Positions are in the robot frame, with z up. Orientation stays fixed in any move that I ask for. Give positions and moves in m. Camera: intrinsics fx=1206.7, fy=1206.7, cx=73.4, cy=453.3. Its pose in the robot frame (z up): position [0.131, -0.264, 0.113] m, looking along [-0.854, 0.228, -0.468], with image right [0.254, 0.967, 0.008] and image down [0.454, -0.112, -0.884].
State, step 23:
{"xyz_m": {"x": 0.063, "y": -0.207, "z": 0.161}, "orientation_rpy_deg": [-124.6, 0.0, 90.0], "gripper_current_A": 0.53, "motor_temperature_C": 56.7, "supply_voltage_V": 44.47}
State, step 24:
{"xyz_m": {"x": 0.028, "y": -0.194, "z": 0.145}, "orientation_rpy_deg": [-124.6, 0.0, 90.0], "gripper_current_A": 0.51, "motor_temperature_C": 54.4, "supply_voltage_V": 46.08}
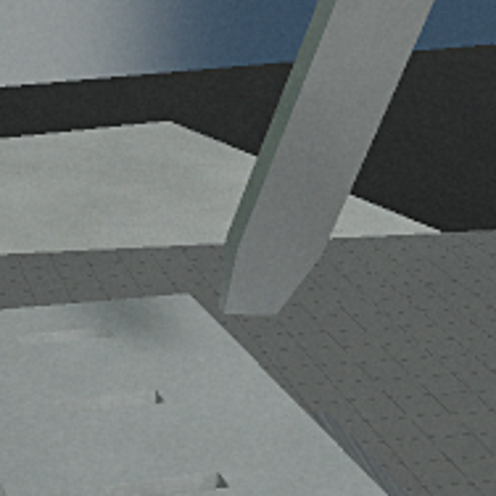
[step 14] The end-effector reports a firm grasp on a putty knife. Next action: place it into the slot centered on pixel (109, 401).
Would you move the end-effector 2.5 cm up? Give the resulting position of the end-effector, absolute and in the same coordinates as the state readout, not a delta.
{"x": 0.028, "y": -0.194, "z": 0.170}
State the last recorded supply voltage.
46.08 V
